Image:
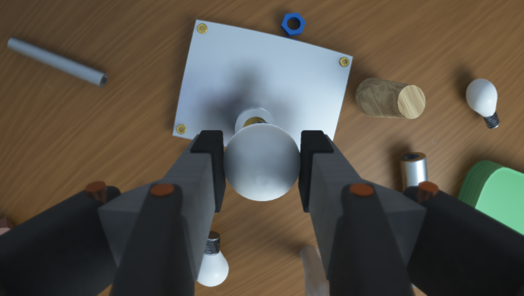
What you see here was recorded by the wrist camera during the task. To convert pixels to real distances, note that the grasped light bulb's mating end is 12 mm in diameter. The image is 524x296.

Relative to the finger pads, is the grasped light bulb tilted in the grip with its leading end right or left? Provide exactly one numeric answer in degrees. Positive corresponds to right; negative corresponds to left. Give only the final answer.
0
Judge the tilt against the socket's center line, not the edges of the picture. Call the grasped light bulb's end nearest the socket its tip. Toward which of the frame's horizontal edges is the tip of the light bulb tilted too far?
Toward the top edge
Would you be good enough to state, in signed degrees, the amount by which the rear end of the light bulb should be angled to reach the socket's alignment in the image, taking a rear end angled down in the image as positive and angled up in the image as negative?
-10°
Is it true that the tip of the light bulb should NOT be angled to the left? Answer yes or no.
no
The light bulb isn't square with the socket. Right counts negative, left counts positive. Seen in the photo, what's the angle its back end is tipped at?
3°
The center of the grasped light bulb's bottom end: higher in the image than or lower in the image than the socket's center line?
higher
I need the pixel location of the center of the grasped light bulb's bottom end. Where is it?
(261, 134)
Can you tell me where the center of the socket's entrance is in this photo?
(255, 129)
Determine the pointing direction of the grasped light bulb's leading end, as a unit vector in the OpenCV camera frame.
[0.00, -0.38, 0.93]
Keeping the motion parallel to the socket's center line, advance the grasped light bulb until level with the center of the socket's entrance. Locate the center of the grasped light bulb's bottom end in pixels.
(258, 123)
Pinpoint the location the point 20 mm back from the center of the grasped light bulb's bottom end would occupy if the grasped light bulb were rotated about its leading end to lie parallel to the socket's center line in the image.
(264, 144)
